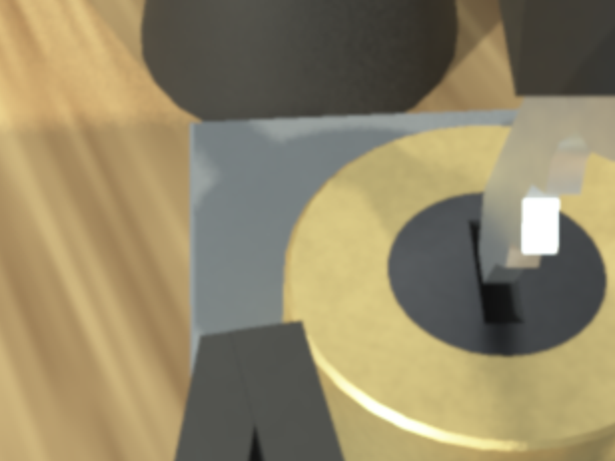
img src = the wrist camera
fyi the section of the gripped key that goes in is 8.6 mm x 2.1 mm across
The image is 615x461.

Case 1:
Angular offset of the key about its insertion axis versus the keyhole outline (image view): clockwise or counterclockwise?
counterclockwise
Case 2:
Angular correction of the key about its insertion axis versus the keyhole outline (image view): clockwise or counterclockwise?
clockwise
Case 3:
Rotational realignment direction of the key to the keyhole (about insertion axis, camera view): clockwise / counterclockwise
clockwise
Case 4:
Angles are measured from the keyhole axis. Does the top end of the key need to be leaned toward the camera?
No
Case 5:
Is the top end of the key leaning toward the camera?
Yes
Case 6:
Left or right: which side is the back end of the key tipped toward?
Right
